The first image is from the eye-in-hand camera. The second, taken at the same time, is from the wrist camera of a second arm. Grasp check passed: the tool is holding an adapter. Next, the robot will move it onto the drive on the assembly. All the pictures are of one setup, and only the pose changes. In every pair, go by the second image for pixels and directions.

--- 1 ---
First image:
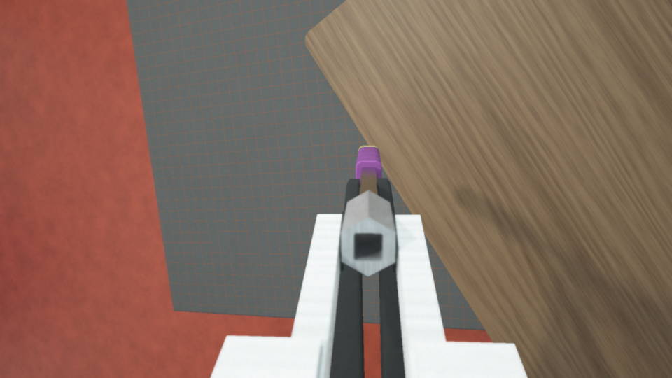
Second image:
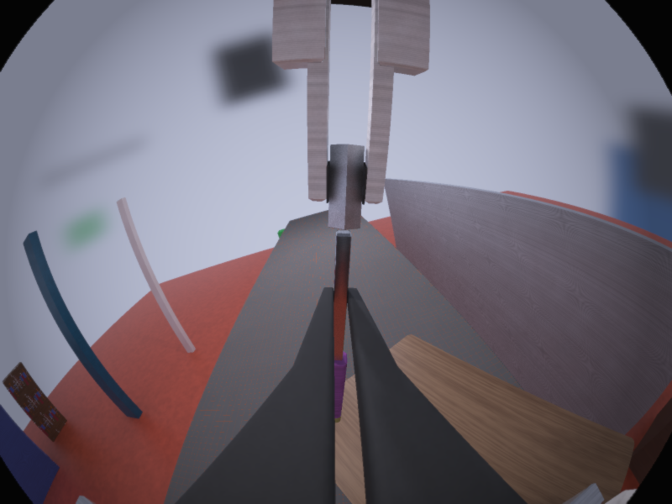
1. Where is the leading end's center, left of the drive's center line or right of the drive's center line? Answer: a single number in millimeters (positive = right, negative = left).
0.0

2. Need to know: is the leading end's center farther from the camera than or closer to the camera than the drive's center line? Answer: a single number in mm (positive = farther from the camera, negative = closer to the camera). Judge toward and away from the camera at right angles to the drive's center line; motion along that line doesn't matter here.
0.0

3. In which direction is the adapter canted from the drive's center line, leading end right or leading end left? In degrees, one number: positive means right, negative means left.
0.0

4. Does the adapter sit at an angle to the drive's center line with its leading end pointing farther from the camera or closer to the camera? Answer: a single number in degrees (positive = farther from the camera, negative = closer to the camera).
0.0

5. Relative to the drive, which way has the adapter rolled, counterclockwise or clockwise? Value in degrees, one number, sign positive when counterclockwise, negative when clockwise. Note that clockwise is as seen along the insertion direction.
0.0

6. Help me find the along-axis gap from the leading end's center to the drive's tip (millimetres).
2.6

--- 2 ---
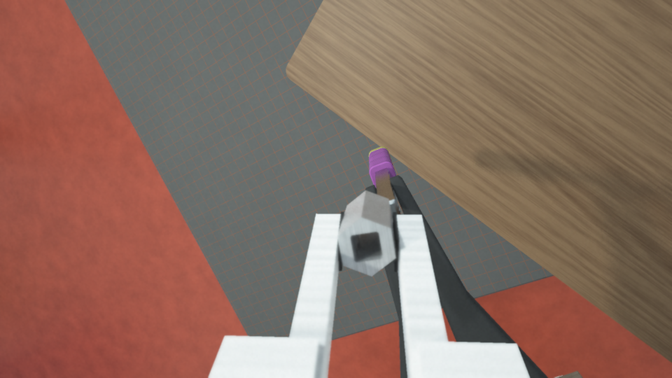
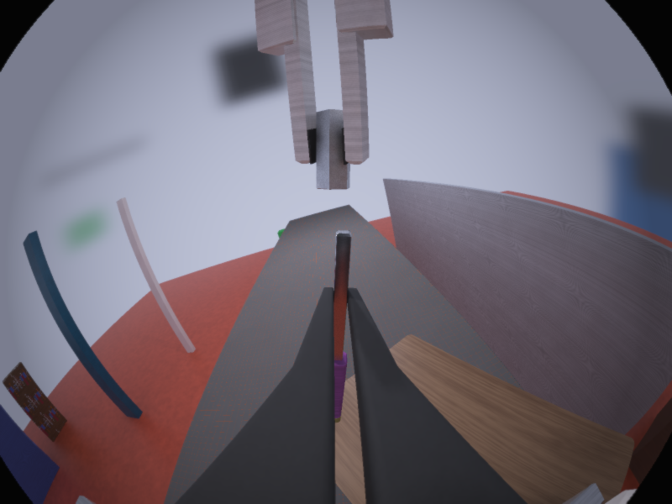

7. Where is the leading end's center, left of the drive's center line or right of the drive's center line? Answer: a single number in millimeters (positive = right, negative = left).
-4.9

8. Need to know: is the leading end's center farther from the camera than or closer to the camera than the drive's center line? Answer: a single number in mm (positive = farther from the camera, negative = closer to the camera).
5.7

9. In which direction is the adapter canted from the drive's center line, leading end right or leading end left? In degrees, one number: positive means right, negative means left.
1.4

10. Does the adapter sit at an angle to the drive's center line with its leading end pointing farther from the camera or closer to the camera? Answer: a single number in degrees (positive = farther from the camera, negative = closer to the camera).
-0.7

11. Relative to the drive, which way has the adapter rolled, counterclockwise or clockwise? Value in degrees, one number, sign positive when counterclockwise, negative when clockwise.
-11.3

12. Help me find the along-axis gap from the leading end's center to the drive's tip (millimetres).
17.2

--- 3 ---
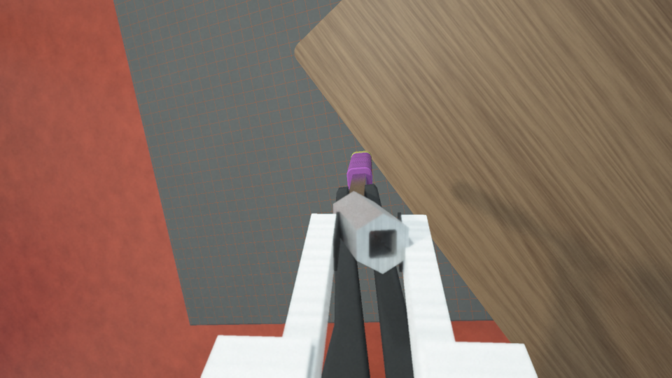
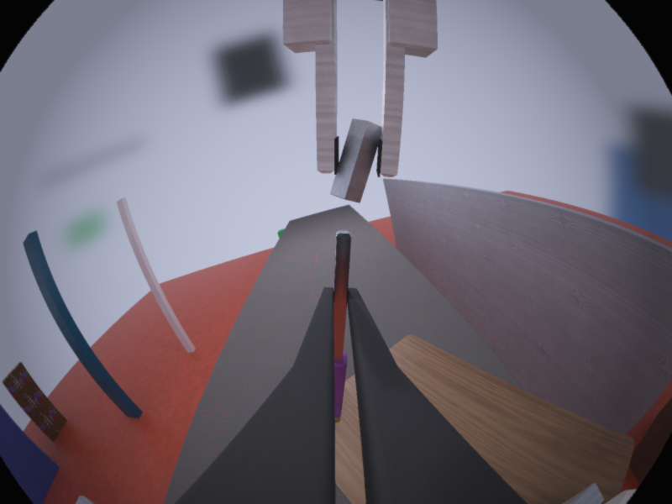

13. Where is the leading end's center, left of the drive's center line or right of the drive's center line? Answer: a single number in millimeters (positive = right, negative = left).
0.1

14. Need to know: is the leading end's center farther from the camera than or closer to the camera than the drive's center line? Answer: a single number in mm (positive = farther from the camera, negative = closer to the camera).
4.4

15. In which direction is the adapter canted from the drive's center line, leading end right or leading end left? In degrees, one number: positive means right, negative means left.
-14.2

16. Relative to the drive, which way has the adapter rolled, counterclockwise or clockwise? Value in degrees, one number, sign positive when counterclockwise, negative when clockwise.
-4.9

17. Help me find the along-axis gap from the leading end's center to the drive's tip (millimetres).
13.5

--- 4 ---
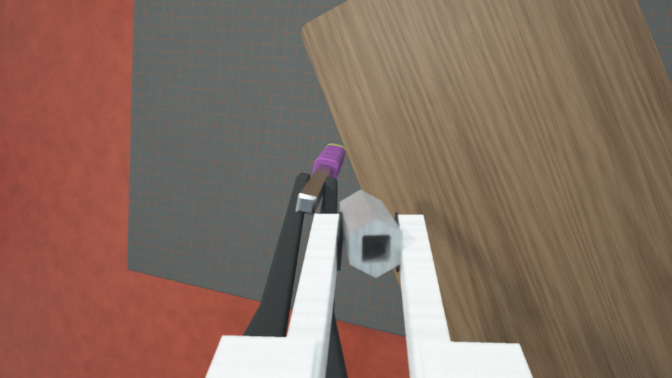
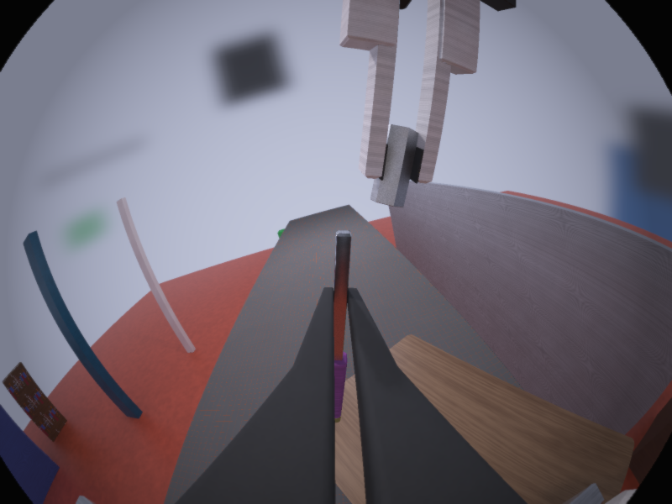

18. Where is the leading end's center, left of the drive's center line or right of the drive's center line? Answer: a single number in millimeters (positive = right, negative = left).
16.9

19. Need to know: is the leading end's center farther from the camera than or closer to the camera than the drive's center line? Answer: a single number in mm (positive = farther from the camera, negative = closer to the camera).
6.0

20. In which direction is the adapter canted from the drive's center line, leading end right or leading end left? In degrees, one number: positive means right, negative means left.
-7.7

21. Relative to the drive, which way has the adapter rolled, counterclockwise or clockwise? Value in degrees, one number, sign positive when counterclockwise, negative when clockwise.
10.8

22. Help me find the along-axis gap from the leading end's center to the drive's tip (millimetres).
12.3

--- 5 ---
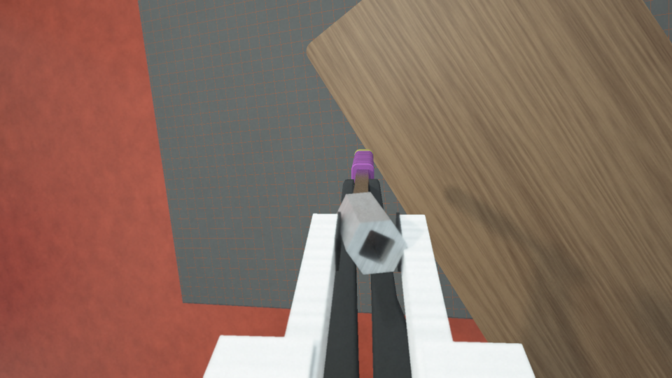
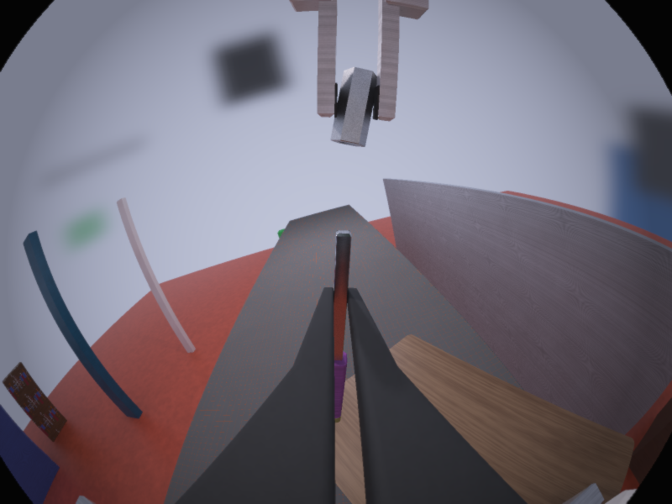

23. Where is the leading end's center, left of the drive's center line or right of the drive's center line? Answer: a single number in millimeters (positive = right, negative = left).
0.2

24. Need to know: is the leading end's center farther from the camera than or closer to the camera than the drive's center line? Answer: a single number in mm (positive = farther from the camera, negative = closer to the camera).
6.2

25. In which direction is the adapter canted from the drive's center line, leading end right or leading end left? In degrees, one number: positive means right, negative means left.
-8.4

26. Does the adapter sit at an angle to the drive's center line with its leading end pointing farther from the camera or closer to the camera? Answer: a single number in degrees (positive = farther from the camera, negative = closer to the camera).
0.1

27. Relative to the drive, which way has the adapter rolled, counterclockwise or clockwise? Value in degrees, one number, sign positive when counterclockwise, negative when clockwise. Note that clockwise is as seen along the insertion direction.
-26.0

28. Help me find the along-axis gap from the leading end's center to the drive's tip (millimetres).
36.3
